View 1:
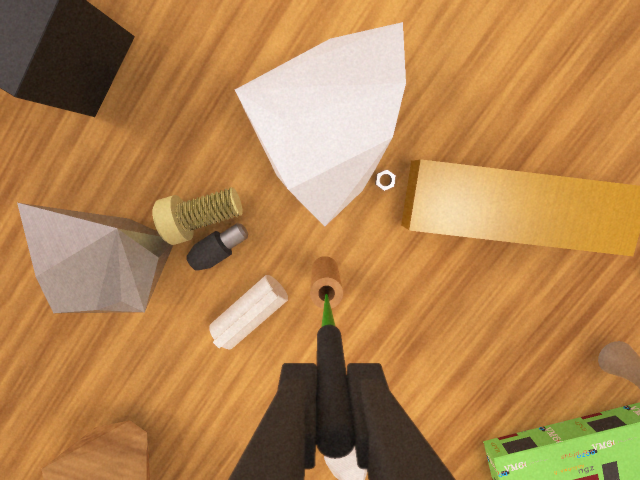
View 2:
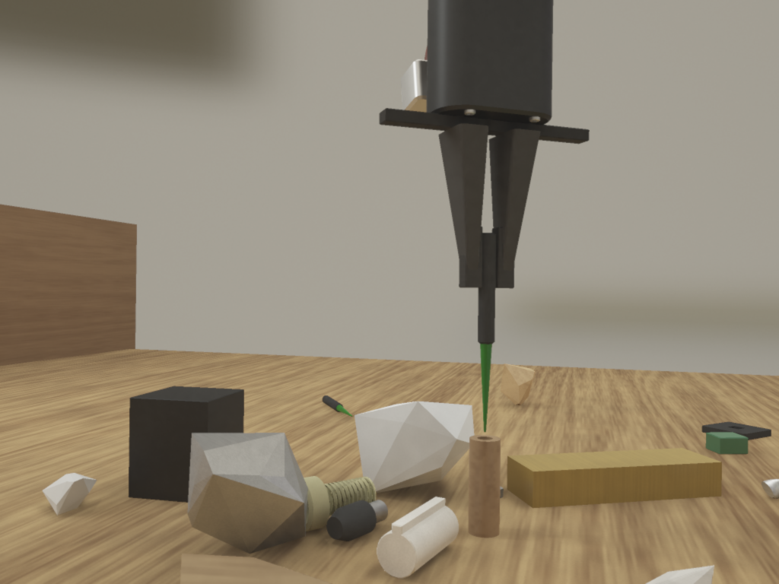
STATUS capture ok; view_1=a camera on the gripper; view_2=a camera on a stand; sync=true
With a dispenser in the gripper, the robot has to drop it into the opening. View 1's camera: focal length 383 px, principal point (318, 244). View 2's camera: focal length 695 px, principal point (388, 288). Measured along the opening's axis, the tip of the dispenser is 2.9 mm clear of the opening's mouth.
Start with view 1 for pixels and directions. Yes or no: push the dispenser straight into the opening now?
Yes. It's lined up and straight, so guide it straight in.
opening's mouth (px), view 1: (326, 293)
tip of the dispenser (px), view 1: (326, 295)
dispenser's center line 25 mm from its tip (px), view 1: (327, 315)
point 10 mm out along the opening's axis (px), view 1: (327, 300)
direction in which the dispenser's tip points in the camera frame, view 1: [0.00, -0.18, 0.98]
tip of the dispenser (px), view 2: (484, 432)
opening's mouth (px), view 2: (485, 438)
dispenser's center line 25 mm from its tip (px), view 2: (485, 380)
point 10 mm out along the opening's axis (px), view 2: (485, 417)
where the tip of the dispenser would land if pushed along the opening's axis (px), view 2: (484, 438)
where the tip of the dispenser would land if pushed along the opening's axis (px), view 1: (326, 293)
